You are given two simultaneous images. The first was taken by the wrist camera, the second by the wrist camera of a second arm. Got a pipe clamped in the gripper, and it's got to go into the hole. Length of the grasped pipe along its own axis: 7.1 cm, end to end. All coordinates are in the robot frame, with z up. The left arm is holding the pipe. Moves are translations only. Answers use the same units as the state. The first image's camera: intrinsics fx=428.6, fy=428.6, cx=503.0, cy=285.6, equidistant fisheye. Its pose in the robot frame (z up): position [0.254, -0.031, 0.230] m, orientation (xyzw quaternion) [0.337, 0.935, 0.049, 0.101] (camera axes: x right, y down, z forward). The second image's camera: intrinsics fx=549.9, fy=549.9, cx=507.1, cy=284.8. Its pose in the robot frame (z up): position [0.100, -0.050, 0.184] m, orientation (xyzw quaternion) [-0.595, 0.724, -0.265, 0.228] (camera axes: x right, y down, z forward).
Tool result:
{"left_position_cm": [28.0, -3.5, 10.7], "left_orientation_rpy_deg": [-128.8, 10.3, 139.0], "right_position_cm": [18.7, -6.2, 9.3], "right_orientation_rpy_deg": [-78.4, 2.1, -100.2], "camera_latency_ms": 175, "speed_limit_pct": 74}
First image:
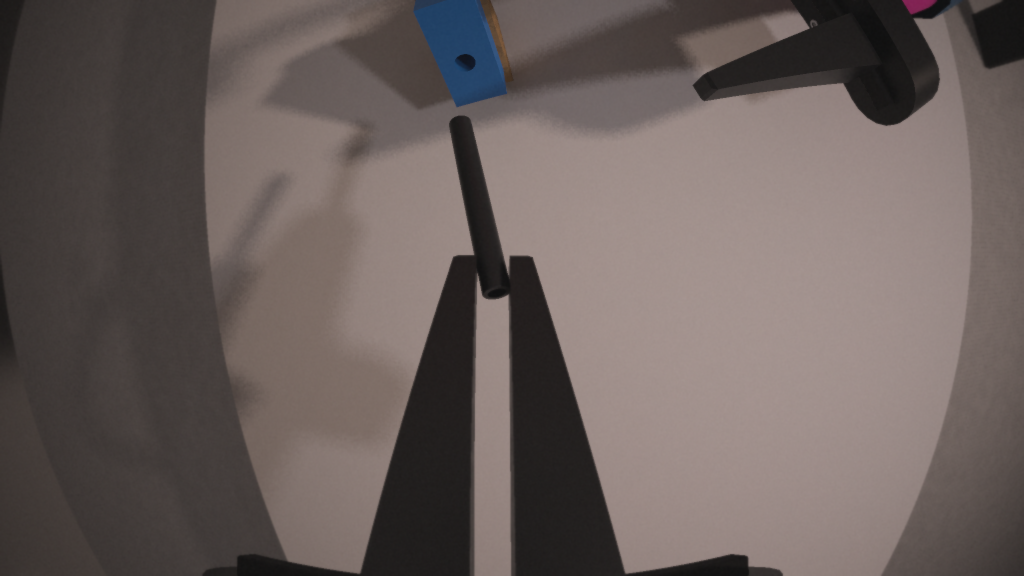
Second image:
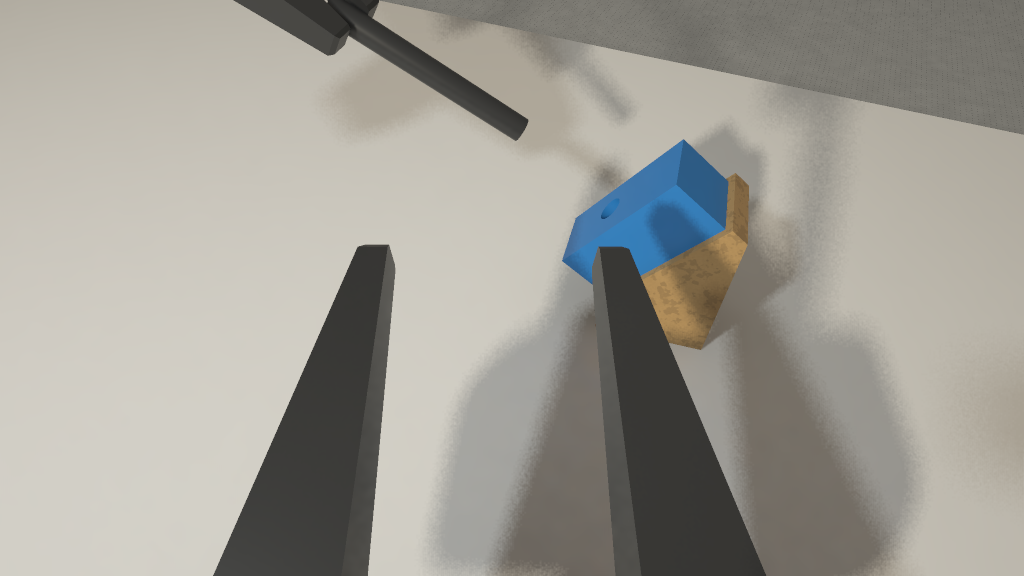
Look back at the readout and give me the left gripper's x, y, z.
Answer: [28.0, -3.5, 10.7]
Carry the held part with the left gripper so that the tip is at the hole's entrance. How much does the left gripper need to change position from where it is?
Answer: [-1.9, -2.9, -2.5]
